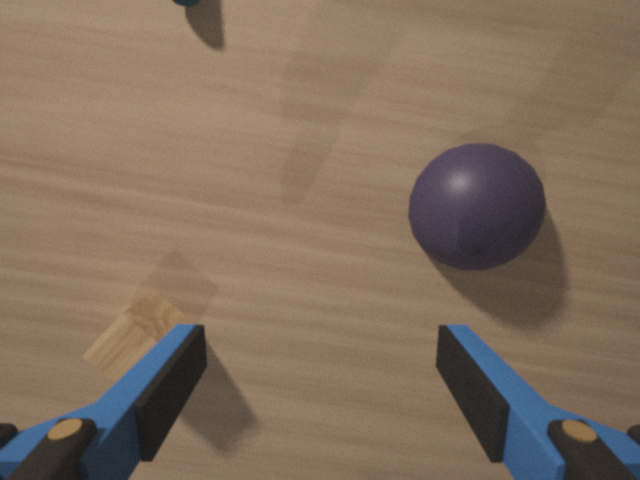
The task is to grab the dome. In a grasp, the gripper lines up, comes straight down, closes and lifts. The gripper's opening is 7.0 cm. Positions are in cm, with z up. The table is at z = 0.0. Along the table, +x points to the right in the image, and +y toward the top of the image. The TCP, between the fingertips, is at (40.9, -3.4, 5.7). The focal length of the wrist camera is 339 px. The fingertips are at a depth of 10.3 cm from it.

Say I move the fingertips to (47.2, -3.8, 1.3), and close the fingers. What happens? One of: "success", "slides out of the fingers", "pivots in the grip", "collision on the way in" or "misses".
misses

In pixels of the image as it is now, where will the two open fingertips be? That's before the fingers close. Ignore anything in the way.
(385, 301) and (548, 301)

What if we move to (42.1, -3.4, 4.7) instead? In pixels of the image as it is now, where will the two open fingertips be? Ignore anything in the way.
(250, 329) and (459, 329)

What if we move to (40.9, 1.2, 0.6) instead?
(238, 185) and (404, 185)

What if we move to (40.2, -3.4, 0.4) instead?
(228, 285) and (381, 286)

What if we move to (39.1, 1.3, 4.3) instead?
(154, 188) and (374, 188)
